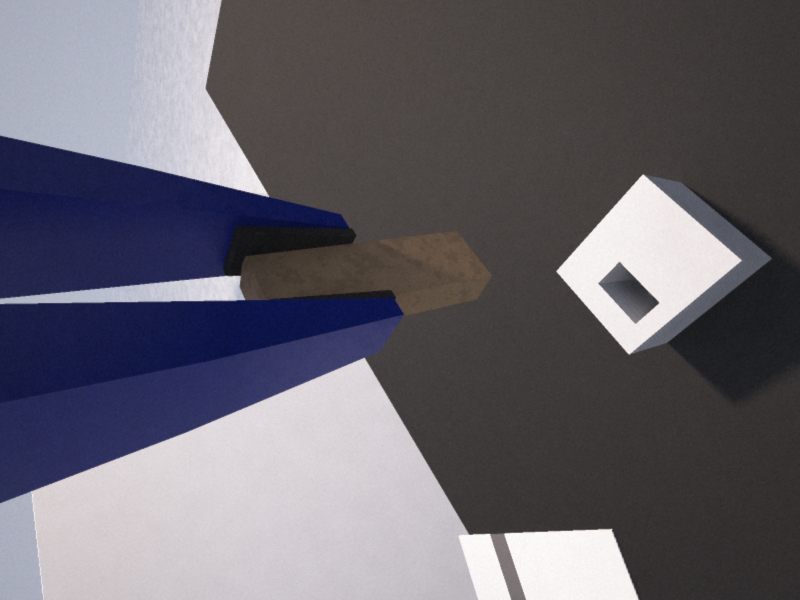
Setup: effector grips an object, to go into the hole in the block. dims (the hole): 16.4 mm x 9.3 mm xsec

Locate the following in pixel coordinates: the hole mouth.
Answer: (627, 292)
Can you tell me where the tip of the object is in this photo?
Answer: (469, 264)
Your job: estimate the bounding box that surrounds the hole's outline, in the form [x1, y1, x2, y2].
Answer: [597, 261, 659, 324]
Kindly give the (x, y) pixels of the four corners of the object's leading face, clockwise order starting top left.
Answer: (459, 235), (491, 275), (479, 294), (449, 254)
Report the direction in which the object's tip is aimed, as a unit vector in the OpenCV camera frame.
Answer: [0.82, -0.17, 0.55]
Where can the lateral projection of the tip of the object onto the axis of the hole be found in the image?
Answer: (509, 308)
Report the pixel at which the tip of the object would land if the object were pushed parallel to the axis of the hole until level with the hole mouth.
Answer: (590, 259)
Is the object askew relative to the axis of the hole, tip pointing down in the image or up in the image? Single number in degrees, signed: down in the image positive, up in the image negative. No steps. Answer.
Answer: -5.4
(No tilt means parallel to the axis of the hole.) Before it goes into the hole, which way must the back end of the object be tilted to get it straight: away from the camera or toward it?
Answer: The back end must be tilted 6.2° toward the camera.
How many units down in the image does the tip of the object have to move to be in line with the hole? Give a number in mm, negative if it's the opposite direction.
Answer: +10.7
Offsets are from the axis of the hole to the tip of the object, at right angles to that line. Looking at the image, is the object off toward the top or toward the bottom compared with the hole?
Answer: It's off toward the top of the image.
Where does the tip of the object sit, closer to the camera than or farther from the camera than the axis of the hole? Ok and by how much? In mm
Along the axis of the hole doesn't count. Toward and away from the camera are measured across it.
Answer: 10.6 mm farther
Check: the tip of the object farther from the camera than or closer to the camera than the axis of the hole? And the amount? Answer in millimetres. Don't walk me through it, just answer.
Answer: 10.6 mm farther
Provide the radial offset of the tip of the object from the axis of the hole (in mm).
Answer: 15.1
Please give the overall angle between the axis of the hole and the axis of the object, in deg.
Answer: 8.2
